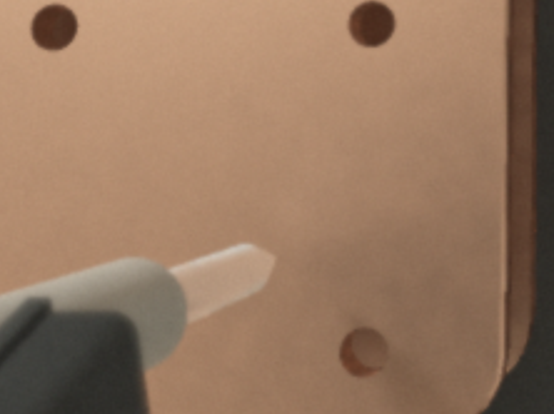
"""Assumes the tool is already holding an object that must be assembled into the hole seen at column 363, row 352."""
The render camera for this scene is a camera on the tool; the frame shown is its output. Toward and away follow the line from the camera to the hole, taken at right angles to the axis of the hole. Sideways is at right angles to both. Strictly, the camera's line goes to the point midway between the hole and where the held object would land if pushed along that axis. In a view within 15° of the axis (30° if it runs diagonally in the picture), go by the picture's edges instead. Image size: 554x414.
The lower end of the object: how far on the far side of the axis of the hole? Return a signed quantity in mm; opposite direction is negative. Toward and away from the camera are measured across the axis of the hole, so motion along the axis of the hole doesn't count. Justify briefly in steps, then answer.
Tip at [272, 258], hole at [363, 352]
Gap along the axis ≈ 6.8 mm
Pushed straight in, it lands at [291, 251]
Its miss has a component of 17.8 px farther from the camera
Scale that way ≈ 8.1 px/mm
Offset = 17.8 / 8.1 = 2.2 mm
Answer: 2.2
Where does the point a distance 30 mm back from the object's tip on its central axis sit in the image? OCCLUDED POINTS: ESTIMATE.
[159, 304]
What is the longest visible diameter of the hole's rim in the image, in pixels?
51 px
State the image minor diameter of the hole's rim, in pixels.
48 px
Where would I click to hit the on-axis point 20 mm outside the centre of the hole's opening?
[311, 393]
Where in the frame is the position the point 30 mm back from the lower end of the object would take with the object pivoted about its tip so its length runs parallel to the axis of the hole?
[159, 304]
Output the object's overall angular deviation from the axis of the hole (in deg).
0°
